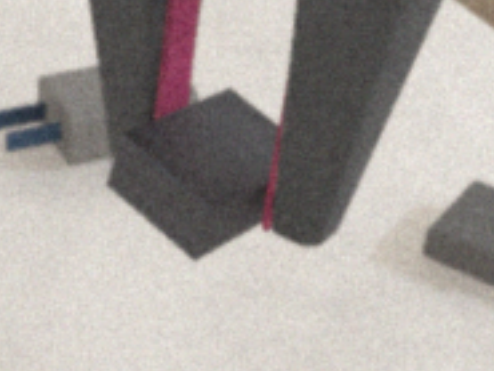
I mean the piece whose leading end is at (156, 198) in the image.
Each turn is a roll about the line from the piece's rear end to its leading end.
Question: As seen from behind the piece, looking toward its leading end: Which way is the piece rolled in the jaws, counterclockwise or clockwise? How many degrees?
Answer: Counterclockwise, 13°
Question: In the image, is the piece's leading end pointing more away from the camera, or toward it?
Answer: Toward
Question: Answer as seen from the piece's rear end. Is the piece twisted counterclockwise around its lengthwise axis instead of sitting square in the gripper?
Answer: Yes
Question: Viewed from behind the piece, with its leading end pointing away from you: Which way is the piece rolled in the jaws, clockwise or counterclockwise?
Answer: Counterclockwise
